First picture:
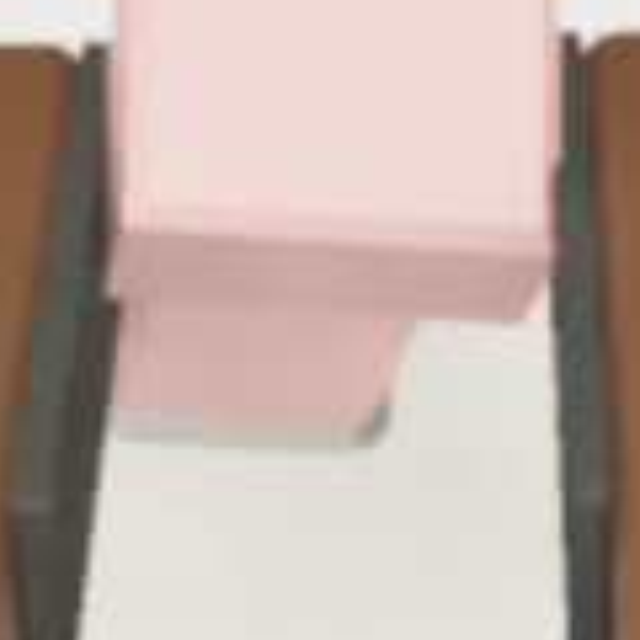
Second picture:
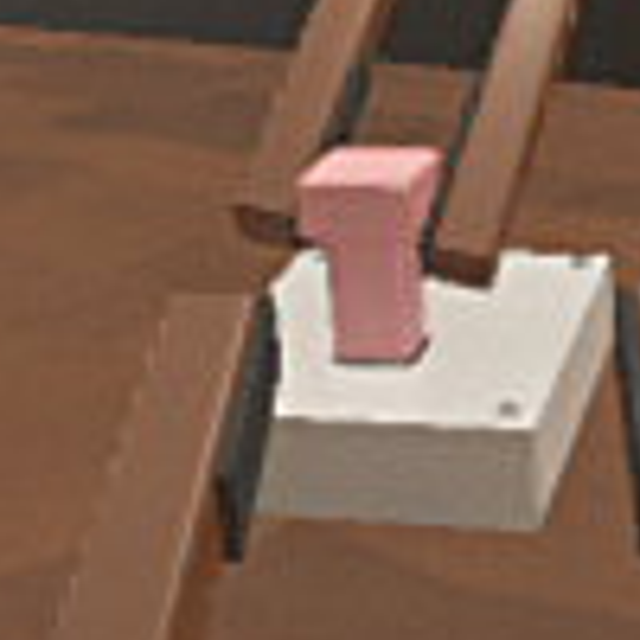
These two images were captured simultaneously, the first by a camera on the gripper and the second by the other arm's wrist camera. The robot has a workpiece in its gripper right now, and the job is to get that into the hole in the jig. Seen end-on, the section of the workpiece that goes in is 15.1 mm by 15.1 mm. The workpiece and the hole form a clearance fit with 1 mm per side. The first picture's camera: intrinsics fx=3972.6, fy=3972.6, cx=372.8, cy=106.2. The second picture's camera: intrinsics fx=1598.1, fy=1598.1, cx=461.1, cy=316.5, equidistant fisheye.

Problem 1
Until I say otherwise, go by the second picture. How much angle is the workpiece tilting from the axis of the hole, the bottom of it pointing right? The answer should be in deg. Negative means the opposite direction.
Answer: 0
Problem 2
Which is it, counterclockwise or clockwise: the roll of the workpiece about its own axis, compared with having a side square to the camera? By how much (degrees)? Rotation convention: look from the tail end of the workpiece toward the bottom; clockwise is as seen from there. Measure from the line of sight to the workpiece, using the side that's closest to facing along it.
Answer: Hard to tell from this view: probably between 27° clockwise and 11° counterclockwise. A closer look or another angle would help.
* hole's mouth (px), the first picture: (243,299)
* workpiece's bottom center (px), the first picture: (245,294)
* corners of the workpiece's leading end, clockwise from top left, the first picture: (116,161), (377,180), (376,429), (107,412)
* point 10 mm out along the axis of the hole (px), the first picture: (269,234)
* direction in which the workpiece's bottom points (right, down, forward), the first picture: [-0.17, 0.40, 0.90]
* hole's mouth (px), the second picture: (381,349)
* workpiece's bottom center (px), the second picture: (381,344)
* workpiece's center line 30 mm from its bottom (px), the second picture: (369,194)
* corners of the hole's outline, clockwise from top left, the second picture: (351,331), (435,334), (412,368), (325,364)
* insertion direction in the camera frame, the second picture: [0.06, 0.93, 0.36]
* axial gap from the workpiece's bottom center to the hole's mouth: 1.0 mm
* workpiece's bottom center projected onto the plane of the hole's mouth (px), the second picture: (381,349)
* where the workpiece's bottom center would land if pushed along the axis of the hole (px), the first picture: (242,300)
